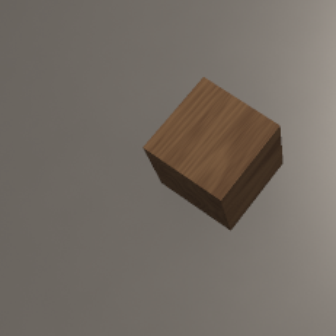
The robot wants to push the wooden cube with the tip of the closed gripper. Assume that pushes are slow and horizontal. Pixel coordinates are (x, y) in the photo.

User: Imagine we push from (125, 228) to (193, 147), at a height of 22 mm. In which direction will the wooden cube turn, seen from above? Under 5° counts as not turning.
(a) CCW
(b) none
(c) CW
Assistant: c
